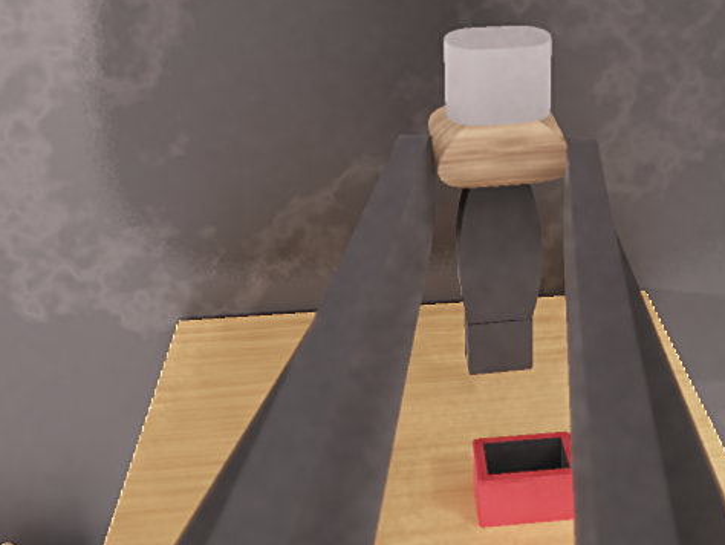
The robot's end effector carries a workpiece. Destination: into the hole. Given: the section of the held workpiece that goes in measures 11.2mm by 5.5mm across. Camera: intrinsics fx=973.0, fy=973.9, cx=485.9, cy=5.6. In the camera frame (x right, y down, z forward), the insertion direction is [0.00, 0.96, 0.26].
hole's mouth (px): (525, 455)
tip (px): (498, 362)
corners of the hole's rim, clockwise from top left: (482, 443), (561, 436), (570, 468), (487, 475)
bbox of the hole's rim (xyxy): [482, 436, 570, 475]
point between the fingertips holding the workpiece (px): (499, 174)
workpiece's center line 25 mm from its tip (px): (498, 235)
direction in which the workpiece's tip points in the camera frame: [0.01, 0.96, 0.29]
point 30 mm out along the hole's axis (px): (527, 284)
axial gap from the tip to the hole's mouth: 2 mm
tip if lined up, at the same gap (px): (525, 442)
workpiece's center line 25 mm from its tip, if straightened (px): (498, 233)
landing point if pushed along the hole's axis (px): (498, 374)
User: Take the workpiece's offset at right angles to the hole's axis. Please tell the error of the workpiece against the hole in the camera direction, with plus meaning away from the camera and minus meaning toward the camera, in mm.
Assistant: +20 mm
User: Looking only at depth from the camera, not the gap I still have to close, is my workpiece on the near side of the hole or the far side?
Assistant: It's on the far side.
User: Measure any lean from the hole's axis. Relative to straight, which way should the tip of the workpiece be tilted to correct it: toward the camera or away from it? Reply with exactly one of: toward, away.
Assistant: toward
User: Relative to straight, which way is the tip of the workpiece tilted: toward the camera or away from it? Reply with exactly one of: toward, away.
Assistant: away
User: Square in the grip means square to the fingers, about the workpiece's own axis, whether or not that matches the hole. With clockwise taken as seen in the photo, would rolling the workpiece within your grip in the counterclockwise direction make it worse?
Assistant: Yes
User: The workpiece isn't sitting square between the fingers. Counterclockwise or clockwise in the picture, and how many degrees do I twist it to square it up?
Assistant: Clockwise, 11.2°
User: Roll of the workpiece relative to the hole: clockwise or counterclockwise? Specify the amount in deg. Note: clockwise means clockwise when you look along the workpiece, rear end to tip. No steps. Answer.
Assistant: 1.6° counterclockwise
